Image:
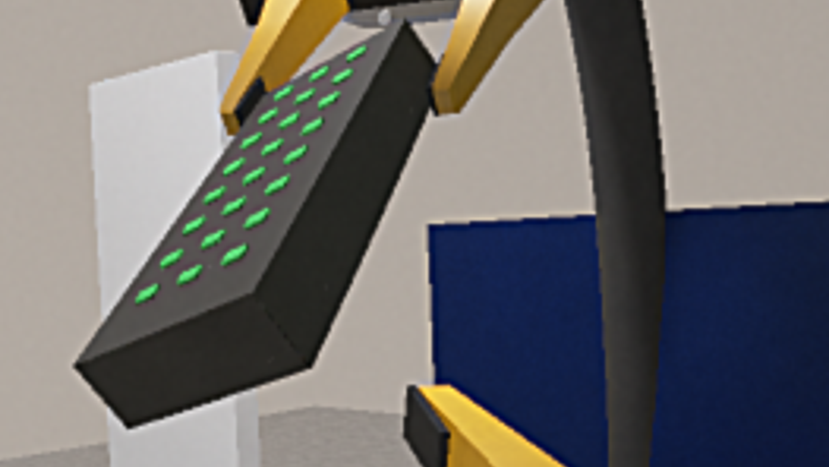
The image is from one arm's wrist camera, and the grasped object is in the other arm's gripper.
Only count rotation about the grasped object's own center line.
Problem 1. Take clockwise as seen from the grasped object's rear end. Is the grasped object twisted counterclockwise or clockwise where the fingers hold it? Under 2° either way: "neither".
clockwise

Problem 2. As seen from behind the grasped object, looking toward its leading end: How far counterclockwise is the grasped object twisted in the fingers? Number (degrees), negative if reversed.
-20

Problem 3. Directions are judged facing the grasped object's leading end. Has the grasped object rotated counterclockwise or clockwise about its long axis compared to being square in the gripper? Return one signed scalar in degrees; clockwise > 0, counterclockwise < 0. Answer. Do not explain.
-20
